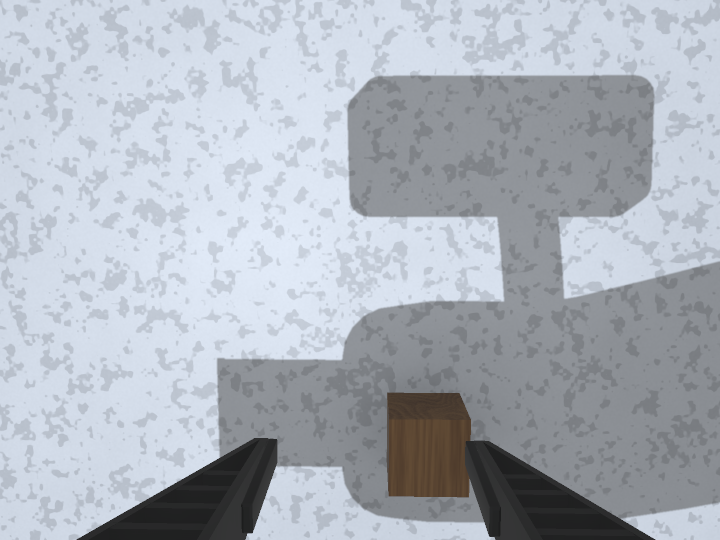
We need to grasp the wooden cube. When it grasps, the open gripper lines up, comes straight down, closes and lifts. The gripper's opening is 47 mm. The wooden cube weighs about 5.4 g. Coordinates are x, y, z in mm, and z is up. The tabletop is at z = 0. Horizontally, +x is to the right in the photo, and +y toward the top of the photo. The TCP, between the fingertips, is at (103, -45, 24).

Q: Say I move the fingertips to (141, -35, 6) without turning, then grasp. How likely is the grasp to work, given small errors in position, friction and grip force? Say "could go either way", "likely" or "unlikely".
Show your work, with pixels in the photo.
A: Open fingertips: (422, 390) and (593, 392)
Their height above the table: 6 mm
Way in: a finger hits the wooden cube at (418, 420).
Answer: unlikely

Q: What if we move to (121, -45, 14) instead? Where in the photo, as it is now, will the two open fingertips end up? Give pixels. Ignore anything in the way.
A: (350, 434) and (526, 436)

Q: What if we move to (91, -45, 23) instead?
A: (232, 448) and (417, 450)

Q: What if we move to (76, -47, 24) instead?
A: (170, 454) and (356, 457)
